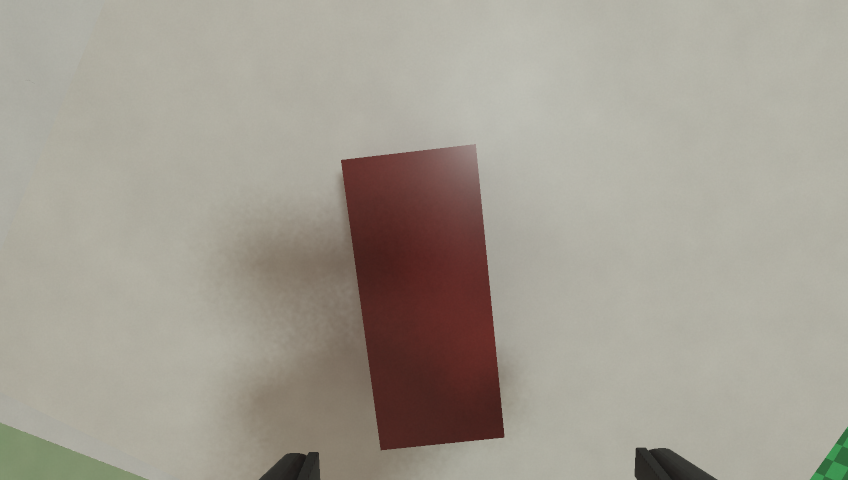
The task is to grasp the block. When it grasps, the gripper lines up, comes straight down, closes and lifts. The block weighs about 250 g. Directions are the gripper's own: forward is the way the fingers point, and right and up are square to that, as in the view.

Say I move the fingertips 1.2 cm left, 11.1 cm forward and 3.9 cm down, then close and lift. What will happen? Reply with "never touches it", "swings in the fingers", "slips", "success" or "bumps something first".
success

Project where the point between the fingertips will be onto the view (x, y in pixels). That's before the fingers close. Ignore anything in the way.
[426, 395]
